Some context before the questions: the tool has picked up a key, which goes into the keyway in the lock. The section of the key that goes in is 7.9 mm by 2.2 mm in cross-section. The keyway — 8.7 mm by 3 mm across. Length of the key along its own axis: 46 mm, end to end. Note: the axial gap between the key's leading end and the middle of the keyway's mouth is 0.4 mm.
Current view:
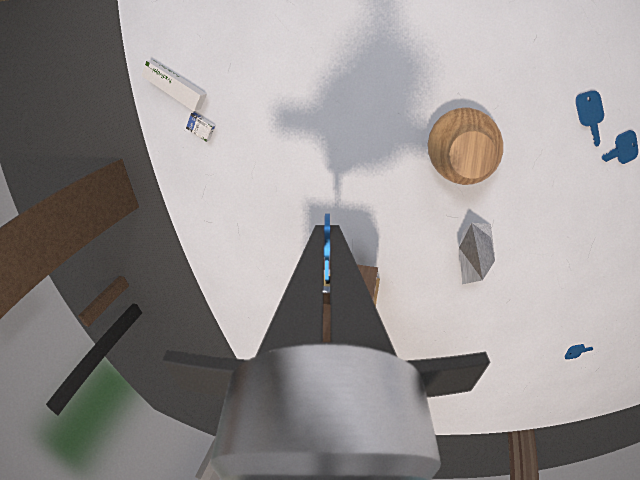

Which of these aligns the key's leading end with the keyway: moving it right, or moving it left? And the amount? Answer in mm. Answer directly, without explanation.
Right, 1.4 mm

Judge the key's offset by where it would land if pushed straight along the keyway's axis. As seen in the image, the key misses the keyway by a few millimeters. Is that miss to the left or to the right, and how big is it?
To the left, 1.4 mm

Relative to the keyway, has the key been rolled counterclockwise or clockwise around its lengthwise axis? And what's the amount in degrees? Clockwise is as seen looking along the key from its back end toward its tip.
Unclear from this view: probably between 12.0 degrees clockwise and 20.0 degrees counterclockwise. A closer look or another angle would help.

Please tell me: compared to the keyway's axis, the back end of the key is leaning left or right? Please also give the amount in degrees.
Right, 0.3 degrees

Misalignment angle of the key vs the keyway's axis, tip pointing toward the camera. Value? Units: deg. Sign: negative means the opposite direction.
9.8

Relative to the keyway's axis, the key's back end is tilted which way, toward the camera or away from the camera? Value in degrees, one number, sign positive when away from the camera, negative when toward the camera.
9.8

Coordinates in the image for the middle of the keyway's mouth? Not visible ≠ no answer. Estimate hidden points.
(328, 280)

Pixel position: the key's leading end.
(326, 280)

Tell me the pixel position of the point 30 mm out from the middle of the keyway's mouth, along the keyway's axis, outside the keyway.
(329, 243)

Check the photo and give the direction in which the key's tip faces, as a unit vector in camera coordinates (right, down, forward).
[0.00, 0.93, 0.36]

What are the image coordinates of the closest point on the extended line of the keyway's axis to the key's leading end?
(328, 279)
